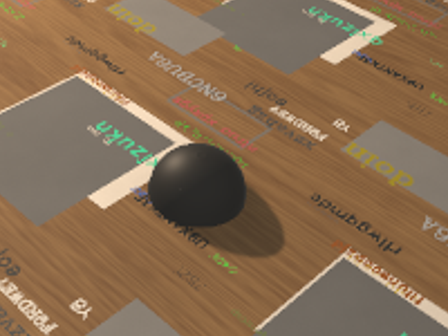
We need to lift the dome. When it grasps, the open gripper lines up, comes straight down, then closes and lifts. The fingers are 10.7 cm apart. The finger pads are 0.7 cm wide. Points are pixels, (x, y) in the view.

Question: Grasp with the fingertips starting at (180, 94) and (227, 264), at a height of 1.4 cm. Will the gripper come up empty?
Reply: Yes
